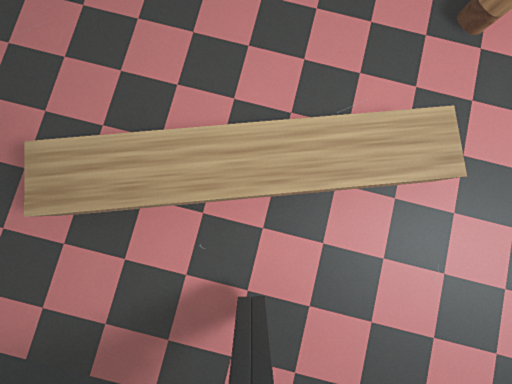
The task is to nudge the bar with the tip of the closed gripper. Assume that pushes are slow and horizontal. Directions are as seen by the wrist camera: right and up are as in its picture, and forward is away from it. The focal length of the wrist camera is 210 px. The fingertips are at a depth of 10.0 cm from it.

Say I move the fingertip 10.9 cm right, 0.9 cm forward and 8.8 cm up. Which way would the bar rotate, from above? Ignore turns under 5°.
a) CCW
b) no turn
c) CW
a
